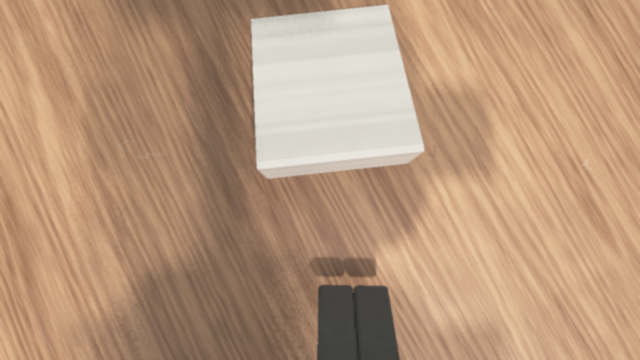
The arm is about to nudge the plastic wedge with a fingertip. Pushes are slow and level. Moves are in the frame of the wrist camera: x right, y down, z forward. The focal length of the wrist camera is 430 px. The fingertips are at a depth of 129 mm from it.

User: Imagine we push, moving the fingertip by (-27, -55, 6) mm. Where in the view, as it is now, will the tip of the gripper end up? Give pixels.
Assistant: (263, 116)

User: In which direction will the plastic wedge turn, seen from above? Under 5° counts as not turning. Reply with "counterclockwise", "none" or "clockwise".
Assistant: clockwise
